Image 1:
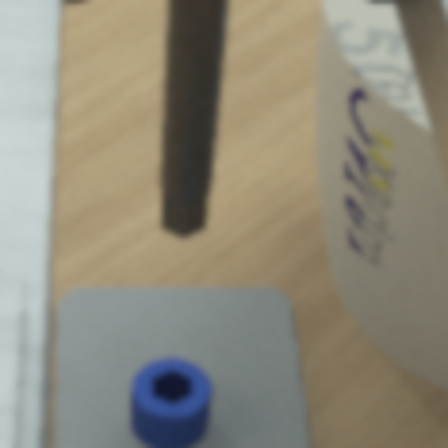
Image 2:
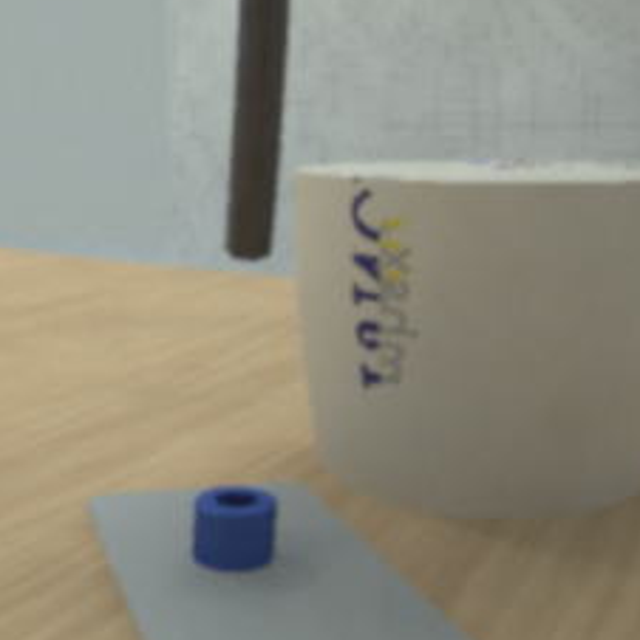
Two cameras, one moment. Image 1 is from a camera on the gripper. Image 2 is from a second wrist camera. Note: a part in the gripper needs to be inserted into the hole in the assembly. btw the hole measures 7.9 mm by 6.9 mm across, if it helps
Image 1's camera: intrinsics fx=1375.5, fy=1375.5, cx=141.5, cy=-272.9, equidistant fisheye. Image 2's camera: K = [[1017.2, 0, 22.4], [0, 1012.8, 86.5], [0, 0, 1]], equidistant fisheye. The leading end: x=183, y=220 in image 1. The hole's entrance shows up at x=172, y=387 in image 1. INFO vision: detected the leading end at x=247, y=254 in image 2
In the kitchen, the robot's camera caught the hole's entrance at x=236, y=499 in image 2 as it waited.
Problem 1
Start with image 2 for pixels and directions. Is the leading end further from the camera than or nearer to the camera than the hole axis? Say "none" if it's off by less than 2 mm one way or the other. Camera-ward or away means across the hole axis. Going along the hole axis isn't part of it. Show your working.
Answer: Image 2: leading end at x=247, y=254, hole at x=236, y=499
Image 1: leading end at x=183, y=220, hole at x=172, y=387
Let g be the gap along the axis, d the offset away from image 2's camera, and s the offset to the right in image 2
s ≈ 0.1 mm
In image 2 it looks 37.6 mm out along the axis: 0.93 g + 0.36 d = 37.6
In image 1 it looks 25.1 mm out along the axis: 0.62 g + 0.76 d - 0.18 s = 25.1
Solving: g = 40.4 mm, d = 0.1 mm
=> none

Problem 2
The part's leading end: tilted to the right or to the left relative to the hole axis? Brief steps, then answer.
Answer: Leading end at x=247, y=254
30 mm back along its center line: x=261, y=63
If it were straight, that would be at x=249, y=60
The difference has a component of 11.2 px to the right
At about 6.61 px/mm, that's 11.2 / 6.61 = 1.7 mm
Its tail end leans asin(1.7 / 30) = 3° that way, so its leading end points to the left
=> left

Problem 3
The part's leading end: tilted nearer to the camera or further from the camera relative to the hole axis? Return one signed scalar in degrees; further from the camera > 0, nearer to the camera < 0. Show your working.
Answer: If it were straight, the part would be seen about 83° from end-on
It's seen about 69° from end-on
Its tail end leans 83 - 69 = 14° nearer to the camera, so its leading end points further from the camera
=> 14

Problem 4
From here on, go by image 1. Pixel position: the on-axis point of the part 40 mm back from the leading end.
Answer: x=195, y=53

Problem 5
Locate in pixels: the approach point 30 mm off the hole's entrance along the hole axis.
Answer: x=179, y=267

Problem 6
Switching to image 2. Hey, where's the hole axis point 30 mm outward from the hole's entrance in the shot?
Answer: x=245, y=320

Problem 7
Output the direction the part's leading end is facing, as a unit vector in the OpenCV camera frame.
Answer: [-0.01, 0.98, 0.20]

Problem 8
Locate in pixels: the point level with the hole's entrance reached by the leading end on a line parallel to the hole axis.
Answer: x=236, y=499

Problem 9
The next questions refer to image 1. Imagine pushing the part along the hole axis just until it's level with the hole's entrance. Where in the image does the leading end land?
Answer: x=172, y=387
